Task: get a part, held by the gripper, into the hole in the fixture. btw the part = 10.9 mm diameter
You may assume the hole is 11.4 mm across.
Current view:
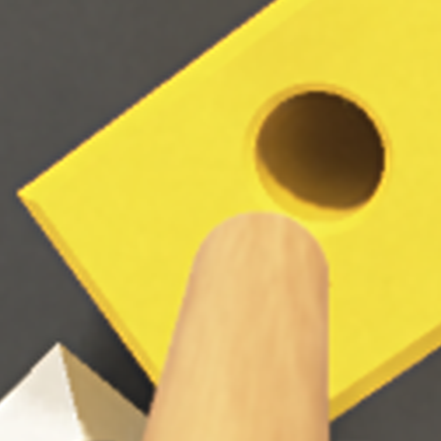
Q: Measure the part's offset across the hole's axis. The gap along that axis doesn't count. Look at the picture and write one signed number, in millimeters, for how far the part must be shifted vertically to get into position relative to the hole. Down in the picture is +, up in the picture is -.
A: -6.5 mm
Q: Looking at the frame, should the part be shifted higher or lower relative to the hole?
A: Higher
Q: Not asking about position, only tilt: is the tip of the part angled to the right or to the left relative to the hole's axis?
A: left
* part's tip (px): [260, 279]
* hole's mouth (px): [317, 159]
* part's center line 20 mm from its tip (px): [251, 344]
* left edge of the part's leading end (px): [190, 279]
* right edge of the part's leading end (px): [329, 279]
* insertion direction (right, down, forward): [0.20, -0.12, 0.97]
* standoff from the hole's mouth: 16.9 mm
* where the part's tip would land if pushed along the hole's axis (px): [306, 234]
